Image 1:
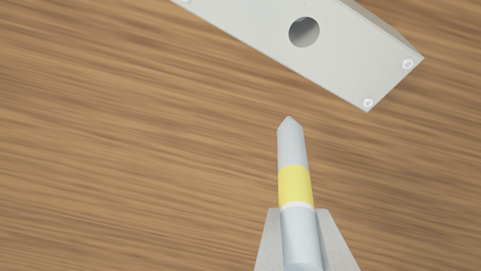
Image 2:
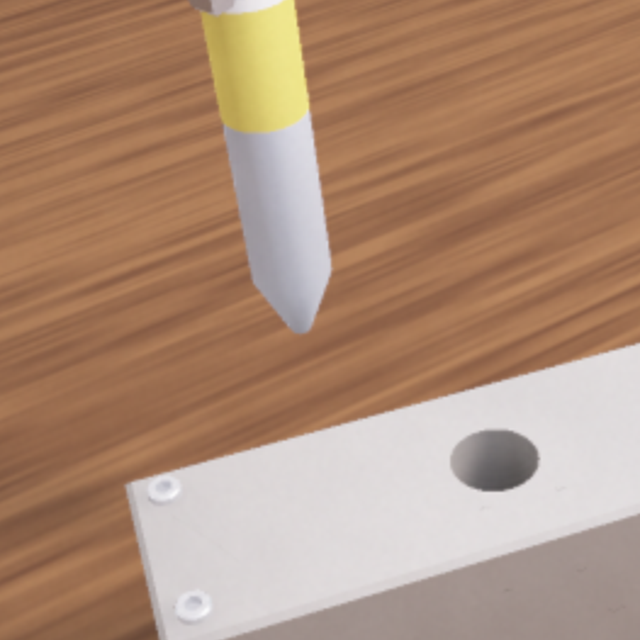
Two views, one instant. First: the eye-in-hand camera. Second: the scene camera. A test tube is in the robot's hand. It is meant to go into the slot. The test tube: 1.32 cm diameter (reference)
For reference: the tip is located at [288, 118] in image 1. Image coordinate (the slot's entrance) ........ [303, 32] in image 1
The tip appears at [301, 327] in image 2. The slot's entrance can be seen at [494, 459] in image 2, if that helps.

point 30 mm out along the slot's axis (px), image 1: [311, 61]
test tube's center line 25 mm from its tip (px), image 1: [291, 149]
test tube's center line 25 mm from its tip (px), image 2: [280, 204]
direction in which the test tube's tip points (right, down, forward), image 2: [0.06, 0.77, 0.64]
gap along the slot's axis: 2.1 mm
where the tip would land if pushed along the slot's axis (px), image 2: [302, 337]
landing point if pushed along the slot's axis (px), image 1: [288, 116]
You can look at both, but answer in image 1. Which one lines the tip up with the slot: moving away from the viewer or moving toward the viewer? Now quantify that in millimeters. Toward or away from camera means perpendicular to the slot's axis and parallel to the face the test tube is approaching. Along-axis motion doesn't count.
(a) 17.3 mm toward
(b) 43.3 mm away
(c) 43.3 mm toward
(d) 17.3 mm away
c
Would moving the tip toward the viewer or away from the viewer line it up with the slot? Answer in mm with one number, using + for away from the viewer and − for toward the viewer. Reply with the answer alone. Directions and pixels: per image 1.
-43.3
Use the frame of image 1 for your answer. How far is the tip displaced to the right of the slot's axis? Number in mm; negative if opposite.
-12.9
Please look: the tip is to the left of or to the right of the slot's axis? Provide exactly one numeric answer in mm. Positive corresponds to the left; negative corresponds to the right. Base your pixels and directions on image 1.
12.9
